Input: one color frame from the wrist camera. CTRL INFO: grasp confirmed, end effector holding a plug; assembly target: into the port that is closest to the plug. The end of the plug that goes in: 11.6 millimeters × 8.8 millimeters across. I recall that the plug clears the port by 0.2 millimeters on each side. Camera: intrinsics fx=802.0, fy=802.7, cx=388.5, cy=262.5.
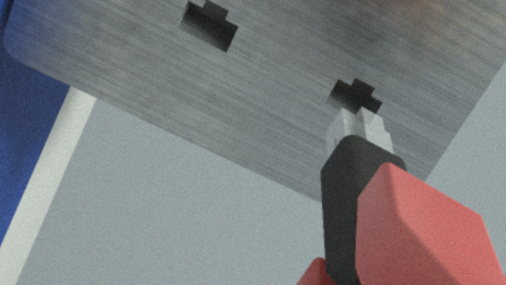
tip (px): x=357, y=132
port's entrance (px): x=353, y=102
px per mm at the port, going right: 4.2
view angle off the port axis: 23.2°
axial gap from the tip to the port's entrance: 25.1 mm
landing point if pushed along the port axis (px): x=358, y=86
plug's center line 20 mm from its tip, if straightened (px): x=356, y=178

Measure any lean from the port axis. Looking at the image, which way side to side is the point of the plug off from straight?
Left

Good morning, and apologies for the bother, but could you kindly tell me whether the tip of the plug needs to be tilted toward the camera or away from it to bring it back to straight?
Away

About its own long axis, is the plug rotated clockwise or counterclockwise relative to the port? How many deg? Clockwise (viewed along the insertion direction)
clockwise, 3.3°

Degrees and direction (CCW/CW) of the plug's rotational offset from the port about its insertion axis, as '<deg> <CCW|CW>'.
3.3 CW

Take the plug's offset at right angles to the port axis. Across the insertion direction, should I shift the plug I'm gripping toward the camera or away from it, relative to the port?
I should shift it away from the camera.

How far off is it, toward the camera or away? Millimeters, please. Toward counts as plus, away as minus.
+4.2 mm
